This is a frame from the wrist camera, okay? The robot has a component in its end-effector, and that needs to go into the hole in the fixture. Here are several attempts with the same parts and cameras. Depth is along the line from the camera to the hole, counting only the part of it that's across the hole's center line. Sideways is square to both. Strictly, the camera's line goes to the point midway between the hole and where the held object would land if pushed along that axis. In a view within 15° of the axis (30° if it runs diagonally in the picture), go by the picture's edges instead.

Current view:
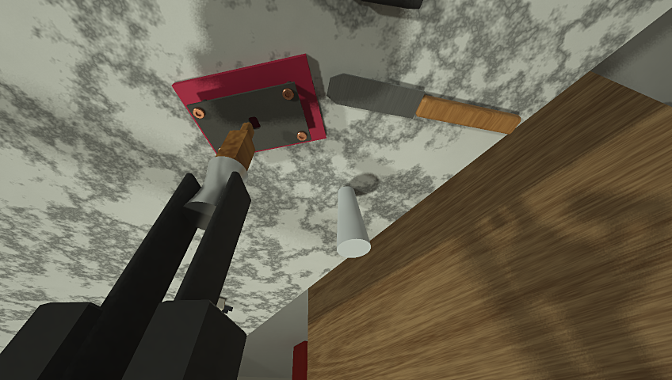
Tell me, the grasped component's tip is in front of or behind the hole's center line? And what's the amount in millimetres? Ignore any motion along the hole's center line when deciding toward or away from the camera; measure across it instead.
In front, 2.4 mm
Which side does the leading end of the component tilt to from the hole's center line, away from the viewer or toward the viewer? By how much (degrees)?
Toward, 3°
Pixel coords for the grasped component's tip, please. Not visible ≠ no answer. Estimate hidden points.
x=249, y=128
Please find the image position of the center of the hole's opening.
x=254, y=123
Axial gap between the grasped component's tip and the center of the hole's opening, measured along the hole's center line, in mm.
11.7 mm

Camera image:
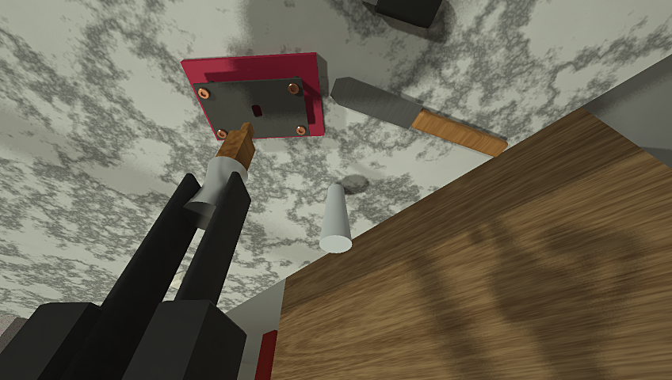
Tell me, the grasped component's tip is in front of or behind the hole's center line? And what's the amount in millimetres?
0.0 mm
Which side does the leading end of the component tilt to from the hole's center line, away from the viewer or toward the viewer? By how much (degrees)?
0°
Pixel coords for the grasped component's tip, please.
x=249, y=128
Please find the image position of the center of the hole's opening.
x=257, y=111
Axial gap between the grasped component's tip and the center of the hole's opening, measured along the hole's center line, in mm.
21.8 mm

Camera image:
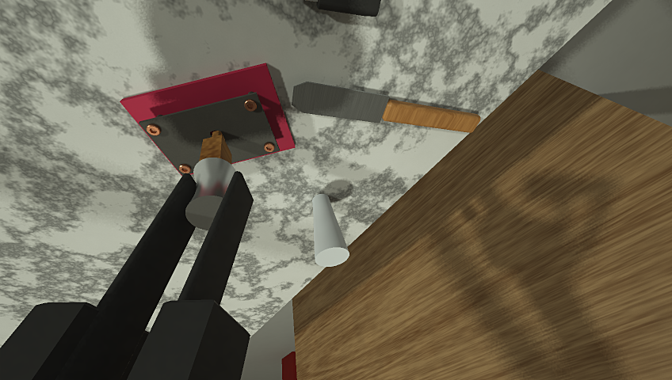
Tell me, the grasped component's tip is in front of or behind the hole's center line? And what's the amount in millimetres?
In front, 1.2 mm
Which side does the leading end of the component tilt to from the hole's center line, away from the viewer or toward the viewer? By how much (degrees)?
Away, 6°
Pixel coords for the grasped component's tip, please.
x=218, y=136
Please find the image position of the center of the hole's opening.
x=217, y=137
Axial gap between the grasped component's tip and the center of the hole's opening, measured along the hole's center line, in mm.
0.8 mm

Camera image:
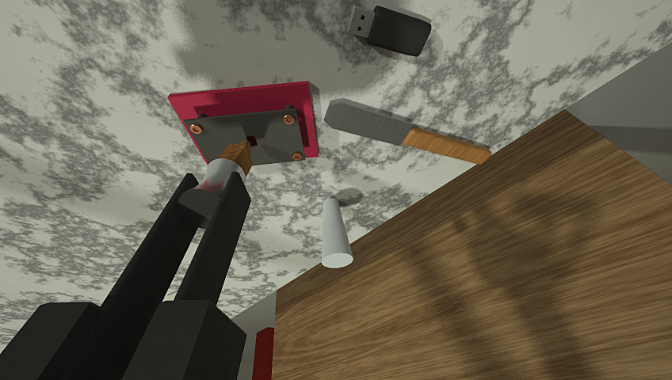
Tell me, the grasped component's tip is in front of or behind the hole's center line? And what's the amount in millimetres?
In front, 0.5 mm
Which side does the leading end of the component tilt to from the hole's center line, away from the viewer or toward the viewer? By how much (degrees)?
Away, 14°
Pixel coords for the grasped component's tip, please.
x=246, y=146
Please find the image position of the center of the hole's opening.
x=251, y=141
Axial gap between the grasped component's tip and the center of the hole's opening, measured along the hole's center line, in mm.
7.1 mm

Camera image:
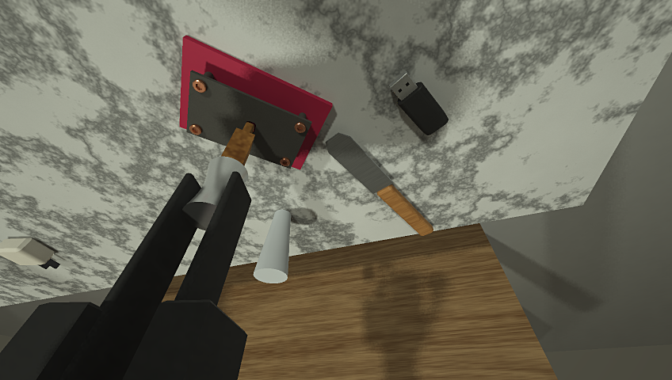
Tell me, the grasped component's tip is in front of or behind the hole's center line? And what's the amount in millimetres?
0.0 mm
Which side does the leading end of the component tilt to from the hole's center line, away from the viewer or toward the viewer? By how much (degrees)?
0°
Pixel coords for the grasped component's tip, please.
x=249, y=128
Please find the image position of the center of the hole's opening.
x=250, y=127
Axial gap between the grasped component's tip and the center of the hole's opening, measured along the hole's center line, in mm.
1.0 mm

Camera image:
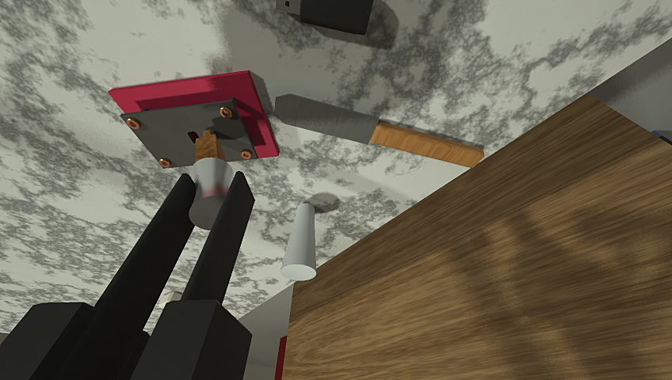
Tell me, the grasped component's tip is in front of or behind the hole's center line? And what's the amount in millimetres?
In front, 9.8 mm
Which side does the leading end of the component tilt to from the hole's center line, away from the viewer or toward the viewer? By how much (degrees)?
Away, 18°
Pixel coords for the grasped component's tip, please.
x=210, y=135
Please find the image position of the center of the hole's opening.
x=194, y=137
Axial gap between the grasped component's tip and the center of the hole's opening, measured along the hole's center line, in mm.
1.7 mm

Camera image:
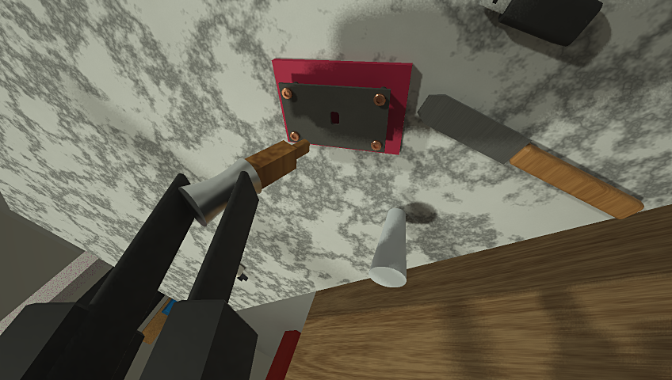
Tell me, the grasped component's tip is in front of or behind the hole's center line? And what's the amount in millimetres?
Behind, 12.3 mm
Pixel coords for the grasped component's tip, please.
x=306, y=145
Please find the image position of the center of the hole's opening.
x=334, y=118
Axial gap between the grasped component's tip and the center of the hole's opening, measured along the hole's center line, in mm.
23.9 mm

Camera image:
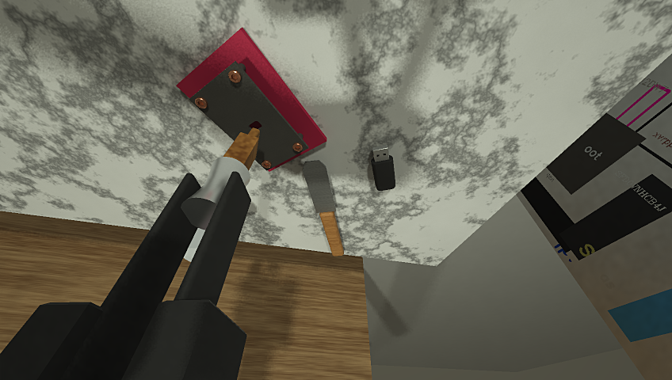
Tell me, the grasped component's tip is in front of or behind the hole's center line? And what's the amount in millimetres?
In front, 4.1 mm
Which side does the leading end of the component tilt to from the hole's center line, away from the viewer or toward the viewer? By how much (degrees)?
Away, 2°
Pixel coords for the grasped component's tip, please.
x=255, y=134
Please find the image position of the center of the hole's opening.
x=255, y=126
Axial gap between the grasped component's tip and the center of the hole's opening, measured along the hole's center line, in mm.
13.1 mm
